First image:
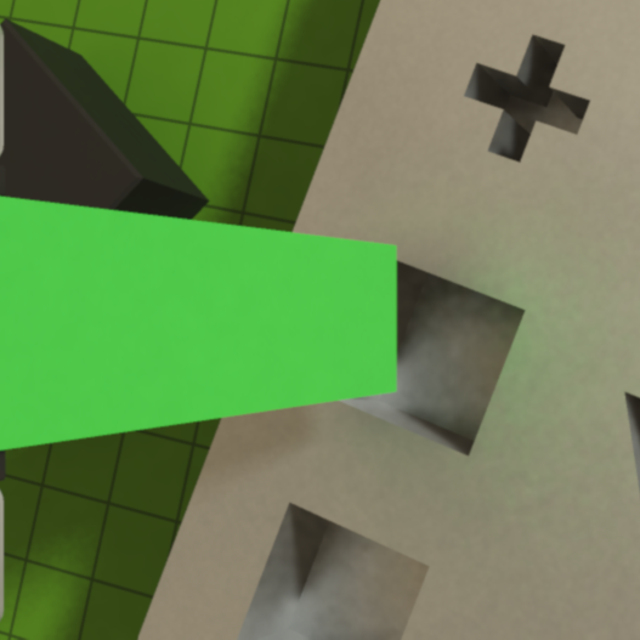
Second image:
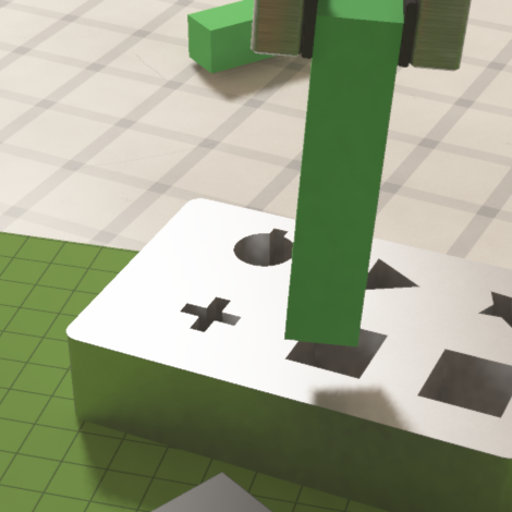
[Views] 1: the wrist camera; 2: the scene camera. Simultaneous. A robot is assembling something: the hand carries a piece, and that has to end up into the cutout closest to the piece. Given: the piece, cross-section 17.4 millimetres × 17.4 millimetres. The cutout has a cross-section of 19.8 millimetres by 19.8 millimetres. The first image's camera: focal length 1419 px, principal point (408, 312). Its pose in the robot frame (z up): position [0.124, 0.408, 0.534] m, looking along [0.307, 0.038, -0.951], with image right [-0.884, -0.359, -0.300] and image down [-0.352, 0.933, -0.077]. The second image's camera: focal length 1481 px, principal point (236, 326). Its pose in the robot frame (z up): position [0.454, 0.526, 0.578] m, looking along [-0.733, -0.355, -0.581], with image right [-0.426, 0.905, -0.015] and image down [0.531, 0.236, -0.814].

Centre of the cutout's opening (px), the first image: (427, 354)
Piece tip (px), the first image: (329, 318)
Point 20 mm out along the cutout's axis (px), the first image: (377, 346)
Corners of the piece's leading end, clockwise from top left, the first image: (264, 247), (396, 245), (396, 391), (264, 388)
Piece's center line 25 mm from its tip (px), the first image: (233, 319)
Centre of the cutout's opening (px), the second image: (336, 347)
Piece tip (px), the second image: (322, 320)
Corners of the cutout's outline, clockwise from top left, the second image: (315, 316), (388, 335), (359, 379), (284, 359)
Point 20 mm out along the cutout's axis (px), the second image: (338, 280)
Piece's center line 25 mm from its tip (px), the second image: (332, 235)
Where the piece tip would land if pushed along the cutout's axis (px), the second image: (321, 366)
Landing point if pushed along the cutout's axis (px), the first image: (366, 326)
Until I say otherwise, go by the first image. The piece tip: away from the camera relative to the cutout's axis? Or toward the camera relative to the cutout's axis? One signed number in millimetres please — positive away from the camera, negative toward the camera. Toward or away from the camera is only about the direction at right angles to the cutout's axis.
8.8
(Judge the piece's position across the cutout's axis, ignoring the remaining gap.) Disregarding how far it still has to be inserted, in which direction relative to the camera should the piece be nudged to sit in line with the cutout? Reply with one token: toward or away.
toward
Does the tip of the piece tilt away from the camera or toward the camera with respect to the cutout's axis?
Toward
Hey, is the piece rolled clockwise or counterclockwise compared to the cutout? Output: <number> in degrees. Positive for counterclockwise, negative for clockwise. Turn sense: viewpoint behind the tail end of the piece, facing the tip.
21
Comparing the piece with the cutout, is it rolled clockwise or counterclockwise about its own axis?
Counterclockwise
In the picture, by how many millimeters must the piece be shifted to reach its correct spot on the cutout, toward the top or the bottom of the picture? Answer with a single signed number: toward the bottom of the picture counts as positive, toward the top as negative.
+2.2 mm
